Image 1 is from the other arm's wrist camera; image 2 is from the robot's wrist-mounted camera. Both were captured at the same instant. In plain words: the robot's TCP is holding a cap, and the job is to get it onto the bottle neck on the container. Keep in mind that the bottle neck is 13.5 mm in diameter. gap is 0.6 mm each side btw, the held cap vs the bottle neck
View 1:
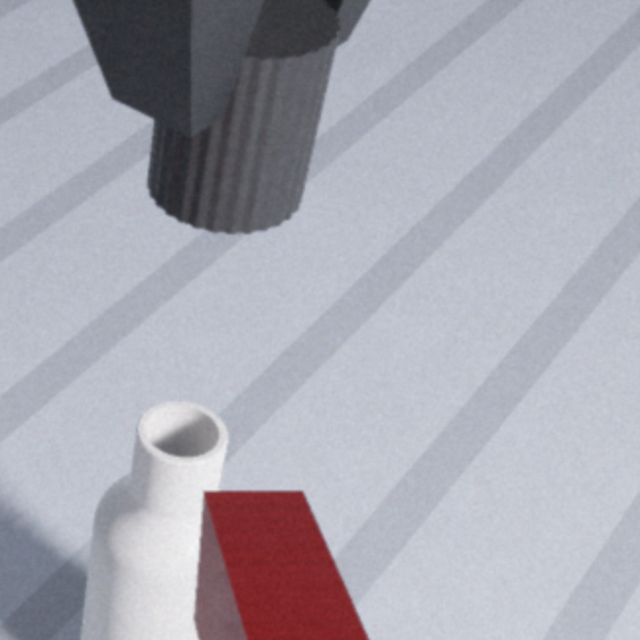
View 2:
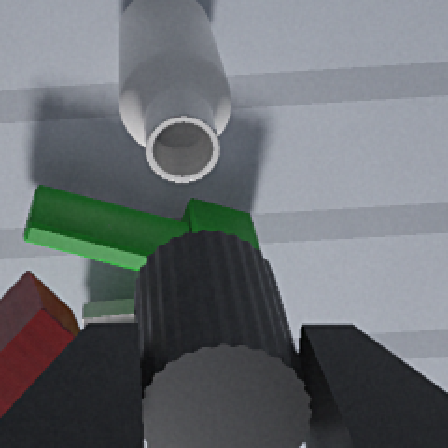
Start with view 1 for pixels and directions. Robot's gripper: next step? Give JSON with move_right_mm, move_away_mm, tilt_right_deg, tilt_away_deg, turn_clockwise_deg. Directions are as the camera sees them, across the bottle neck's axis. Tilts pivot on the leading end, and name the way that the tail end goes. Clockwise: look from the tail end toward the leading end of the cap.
{"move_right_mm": 0.0, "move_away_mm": 0.0, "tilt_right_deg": 0, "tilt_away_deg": 0, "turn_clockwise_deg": 0}
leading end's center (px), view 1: (223,188)
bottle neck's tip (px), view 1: (182,431)
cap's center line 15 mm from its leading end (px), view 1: (243,77)
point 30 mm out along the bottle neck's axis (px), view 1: (210,265)
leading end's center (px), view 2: (205,292)
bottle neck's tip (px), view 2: (182,149)
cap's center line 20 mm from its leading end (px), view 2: (222,401)
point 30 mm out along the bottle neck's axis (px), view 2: (197,243)
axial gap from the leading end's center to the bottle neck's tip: 42 mm
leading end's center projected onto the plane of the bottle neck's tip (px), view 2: (182,149)
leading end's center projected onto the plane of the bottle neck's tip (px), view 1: (182,431)
